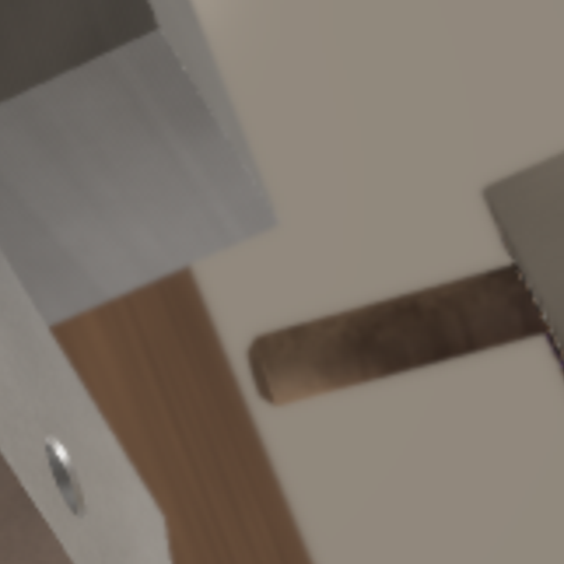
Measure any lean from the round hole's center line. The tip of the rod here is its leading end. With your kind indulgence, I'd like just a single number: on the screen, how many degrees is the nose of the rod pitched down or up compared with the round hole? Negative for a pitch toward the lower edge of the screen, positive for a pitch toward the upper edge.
+7°
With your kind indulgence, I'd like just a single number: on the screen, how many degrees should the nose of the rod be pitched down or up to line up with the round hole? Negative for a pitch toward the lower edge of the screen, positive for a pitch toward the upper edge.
-7°
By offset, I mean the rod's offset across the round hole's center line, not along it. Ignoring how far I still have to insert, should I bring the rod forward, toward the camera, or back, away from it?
I should bring it forward.
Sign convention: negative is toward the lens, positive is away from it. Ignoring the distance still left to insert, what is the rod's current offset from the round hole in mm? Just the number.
3.0
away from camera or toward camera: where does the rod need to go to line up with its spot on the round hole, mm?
toward camera, 3.0 mm
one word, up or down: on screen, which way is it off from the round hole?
up
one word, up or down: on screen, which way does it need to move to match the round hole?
down
